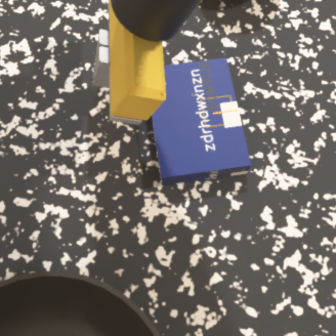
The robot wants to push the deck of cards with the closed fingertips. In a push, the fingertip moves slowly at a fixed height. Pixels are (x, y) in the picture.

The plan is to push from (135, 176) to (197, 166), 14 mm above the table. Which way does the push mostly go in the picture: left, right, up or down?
right

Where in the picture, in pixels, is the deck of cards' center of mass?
(195, 119)

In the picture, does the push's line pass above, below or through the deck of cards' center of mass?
Below it

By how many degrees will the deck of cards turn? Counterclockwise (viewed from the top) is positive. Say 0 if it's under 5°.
31
